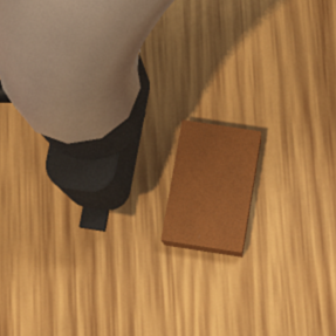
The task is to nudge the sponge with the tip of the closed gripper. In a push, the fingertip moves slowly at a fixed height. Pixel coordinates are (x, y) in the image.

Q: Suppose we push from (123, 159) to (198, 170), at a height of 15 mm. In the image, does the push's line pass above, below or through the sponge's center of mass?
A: Above it

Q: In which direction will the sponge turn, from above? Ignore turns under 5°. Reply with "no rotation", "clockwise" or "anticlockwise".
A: clockwise
